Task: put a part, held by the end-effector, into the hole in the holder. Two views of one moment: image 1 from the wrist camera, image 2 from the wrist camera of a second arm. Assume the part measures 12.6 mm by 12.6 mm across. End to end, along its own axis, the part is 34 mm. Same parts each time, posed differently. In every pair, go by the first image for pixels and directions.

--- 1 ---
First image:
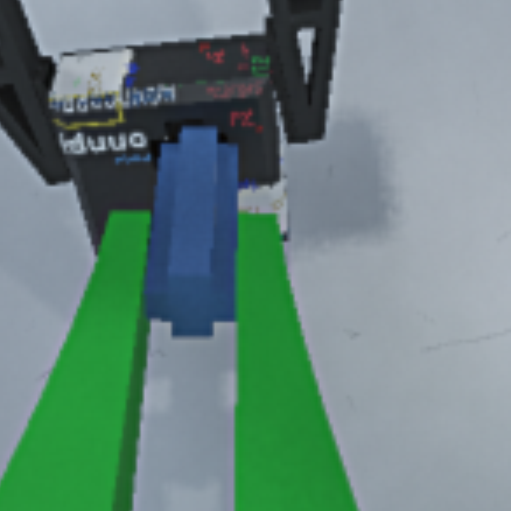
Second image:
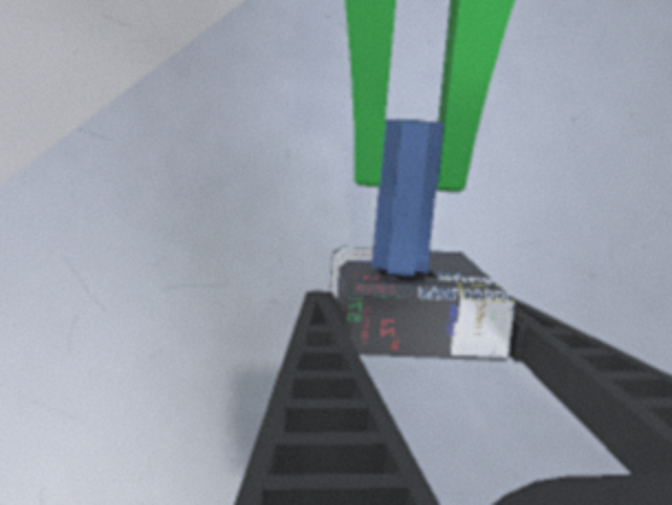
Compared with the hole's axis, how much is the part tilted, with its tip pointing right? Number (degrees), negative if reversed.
0
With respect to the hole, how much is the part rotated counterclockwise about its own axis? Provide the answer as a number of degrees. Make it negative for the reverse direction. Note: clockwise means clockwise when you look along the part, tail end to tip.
-7
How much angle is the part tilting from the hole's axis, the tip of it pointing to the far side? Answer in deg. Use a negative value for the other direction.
0
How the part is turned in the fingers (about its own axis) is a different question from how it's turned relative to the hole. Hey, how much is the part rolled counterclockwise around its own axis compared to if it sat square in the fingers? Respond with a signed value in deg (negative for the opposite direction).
0
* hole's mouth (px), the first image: (189, 151)
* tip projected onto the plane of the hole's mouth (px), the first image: (200, 153)
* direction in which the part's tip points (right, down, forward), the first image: [0.00, -0.62, 0.79]

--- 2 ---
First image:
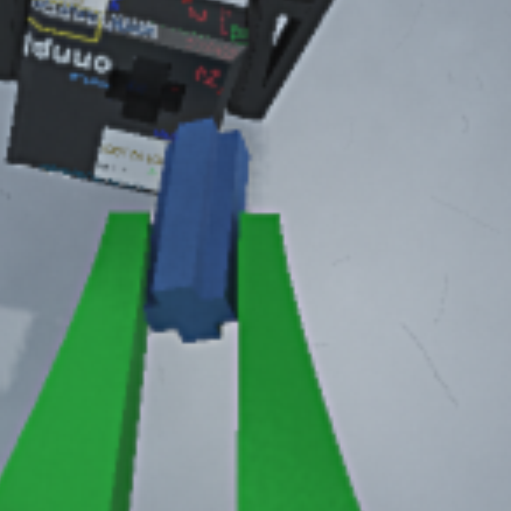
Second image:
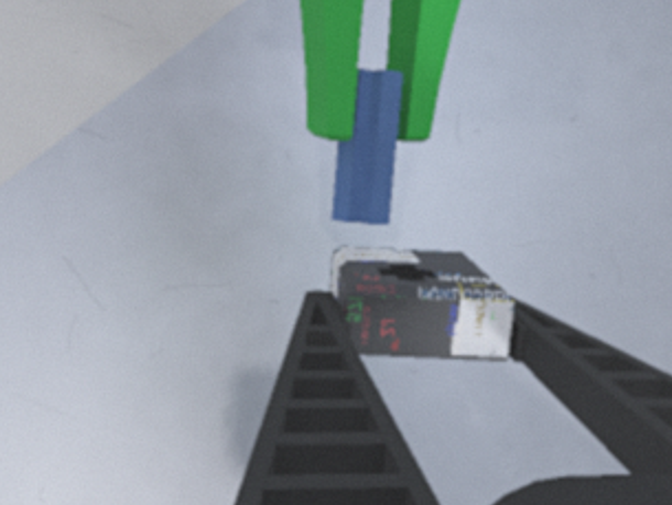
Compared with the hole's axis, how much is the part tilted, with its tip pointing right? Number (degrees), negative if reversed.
2
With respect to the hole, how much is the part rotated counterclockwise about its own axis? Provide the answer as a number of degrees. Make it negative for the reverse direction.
33
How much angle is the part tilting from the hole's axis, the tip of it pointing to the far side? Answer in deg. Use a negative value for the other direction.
-7
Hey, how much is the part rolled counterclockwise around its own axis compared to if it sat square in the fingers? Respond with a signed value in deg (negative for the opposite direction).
18
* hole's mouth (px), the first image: (145, 91)
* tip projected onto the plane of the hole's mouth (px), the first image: (210, 109)
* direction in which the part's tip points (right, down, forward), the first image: [0.05, -0.70, 0.71]

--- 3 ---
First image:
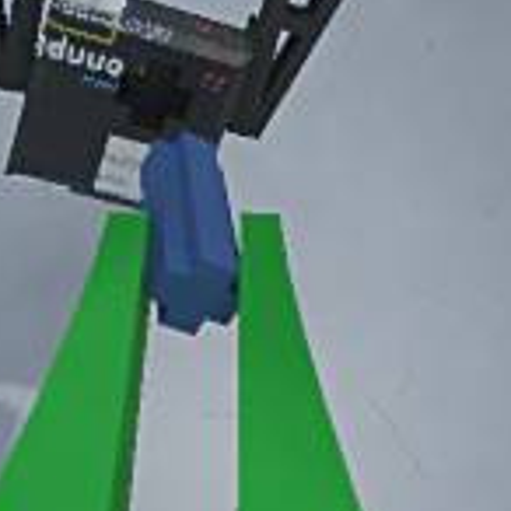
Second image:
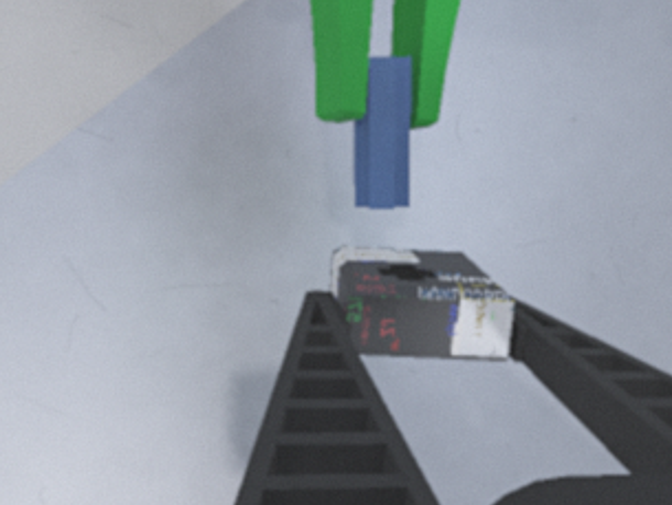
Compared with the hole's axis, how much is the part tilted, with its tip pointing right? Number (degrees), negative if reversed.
-2
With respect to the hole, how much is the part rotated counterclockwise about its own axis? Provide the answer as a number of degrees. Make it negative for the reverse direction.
-10
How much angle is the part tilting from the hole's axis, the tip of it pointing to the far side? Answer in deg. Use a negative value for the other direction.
-6
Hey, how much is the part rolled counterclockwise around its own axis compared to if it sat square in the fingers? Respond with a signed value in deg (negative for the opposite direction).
-30
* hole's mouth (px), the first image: (153, 96)
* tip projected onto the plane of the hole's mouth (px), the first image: (179, 129)
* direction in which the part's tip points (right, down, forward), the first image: [-0.13, -0.54, 0.83]

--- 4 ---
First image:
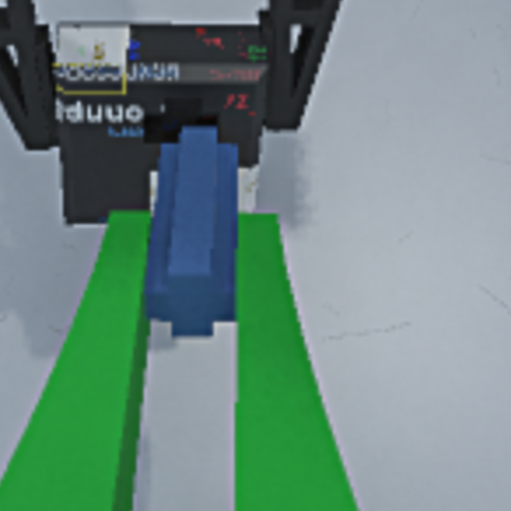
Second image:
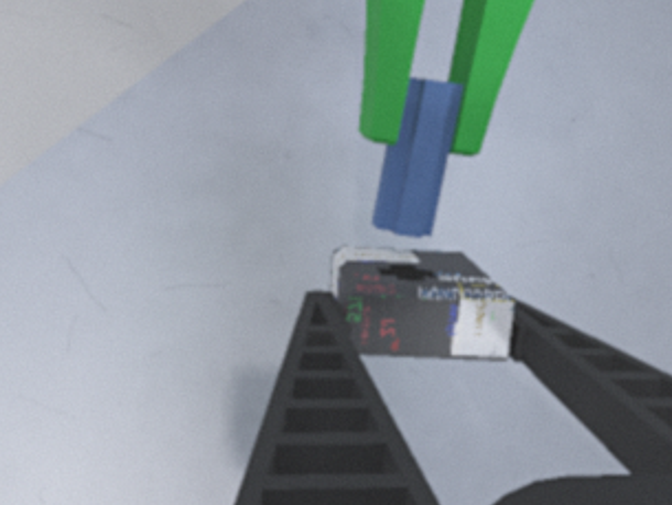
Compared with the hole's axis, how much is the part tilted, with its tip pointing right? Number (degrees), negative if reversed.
6
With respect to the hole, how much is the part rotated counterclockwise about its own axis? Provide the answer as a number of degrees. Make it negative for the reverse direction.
3
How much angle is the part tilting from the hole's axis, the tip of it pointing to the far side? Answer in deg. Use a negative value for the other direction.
0
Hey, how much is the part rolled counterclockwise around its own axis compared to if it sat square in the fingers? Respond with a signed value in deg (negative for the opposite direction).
0
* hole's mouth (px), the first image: (181, 129)
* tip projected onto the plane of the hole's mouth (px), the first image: (196, 121)
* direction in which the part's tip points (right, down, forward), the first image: [0.00, -0.62, 0.79]
